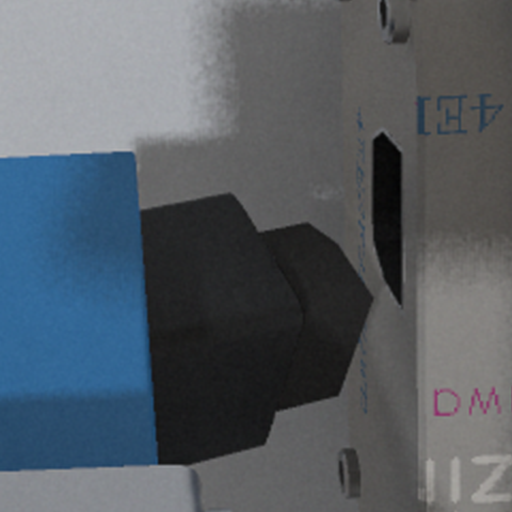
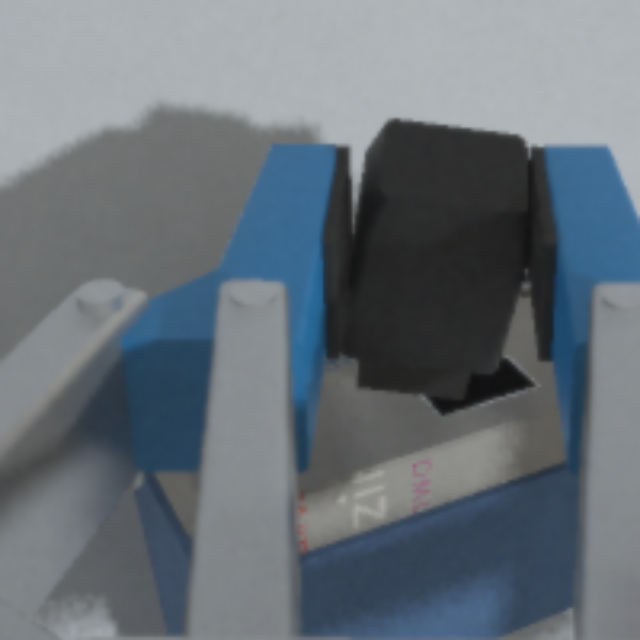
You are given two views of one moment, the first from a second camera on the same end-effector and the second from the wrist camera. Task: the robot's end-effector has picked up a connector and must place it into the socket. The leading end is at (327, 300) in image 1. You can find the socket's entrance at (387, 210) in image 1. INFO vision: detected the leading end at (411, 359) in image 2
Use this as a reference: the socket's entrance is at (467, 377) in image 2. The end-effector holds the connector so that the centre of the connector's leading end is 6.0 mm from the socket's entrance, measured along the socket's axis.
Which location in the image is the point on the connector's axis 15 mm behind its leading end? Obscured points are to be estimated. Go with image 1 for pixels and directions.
(191, 332)

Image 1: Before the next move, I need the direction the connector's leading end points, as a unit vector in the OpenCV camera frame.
[0.94, -0.15, 0.30]

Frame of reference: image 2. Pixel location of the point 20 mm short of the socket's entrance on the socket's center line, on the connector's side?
(469, 257)

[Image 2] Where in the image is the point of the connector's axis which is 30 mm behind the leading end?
(444, 212)

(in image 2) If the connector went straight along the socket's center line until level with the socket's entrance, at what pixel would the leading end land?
(411, 394)

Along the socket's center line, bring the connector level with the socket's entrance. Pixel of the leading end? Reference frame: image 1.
(387, 298)

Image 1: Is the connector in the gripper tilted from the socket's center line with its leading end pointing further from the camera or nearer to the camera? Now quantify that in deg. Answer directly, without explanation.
Further, 19 degrees

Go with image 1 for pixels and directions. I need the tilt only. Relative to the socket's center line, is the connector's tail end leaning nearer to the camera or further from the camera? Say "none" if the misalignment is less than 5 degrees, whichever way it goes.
Nearer

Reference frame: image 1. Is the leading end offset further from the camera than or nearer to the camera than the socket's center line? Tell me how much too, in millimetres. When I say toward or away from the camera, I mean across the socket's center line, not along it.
Further, 3.2 mm

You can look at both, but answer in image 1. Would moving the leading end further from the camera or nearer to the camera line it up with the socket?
Nearer

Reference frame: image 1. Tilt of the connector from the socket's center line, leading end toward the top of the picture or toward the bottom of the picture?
Up

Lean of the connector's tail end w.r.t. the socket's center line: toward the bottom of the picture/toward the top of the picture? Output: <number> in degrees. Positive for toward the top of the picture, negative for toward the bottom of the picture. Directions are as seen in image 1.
-8

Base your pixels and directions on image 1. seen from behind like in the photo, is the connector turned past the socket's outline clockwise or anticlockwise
clockwise

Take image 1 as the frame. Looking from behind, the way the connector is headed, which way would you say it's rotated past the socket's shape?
Clockwise.

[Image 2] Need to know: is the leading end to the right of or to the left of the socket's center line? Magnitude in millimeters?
Left, 8.0 mm

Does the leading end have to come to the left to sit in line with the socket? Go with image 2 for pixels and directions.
No
